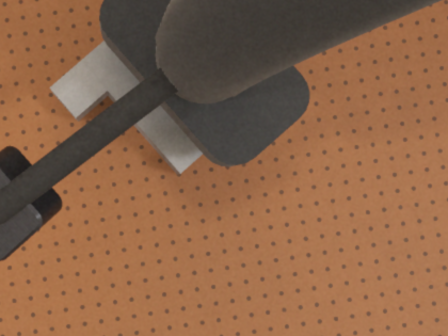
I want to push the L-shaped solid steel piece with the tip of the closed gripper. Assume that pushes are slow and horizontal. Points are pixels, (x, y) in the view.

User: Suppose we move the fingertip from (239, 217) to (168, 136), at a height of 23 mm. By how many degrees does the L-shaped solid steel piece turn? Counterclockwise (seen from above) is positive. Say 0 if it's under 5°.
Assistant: 0
